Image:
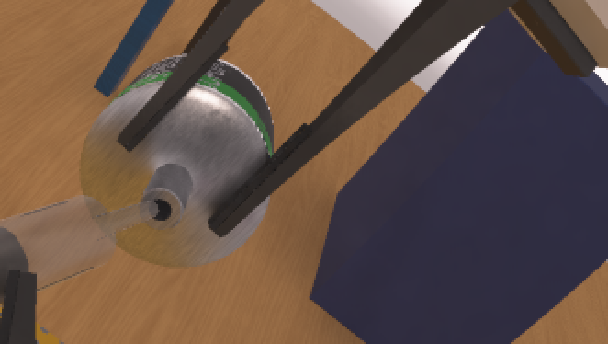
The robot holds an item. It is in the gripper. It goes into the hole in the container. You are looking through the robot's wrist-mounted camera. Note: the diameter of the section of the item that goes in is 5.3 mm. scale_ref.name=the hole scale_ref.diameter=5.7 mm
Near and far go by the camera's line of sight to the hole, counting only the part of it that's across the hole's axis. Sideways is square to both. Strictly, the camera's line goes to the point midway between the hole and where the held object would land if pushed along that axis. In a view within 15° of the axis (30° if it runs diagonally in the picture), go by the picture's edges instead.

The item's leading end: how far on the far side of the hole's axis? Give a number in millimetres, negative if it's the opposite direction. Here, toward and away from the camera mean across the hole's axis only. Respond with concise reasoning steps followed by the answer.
Tip at (151, 208), hole at (160, 210)
Gap along the axis ≈ 1.5 mm
Pushed straight in, it lands at (152, 206)
Its miss has a component of 0.1 px closer to the camera
Scale that way ≈ 3.8 px/mm
Offset = 0.1 / 3.8 = 0.0 mm
Answer: 0.0

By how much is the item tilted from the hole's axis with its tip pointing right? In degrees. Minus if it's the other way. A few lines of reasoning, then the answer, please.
Tip at (151, 208)
30 mm back along its center line: (66, 239)
If it were straight, that would be at (127, 258)
The difference has a component of 65.0 px left
At about 4.76 px/mm, that's 65.0 / 4.76 = 13.7 mm
Its tail end leans asin(13.7 / 30) = 27° that way, so its tip points right
Answer: 27
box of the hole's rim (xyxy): [148, 199, 171, 220]
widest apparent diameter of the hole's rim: 23 px
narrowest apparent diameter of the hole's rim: 21 px
